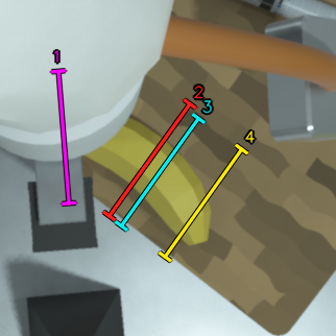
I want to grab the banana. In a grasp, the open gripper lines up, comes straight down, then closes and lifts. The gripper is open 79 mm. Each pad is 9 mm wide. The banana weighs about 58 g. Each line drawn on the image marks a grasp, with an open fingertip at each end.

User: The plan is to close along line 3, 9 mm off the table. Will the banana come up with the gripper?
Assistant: Yes.
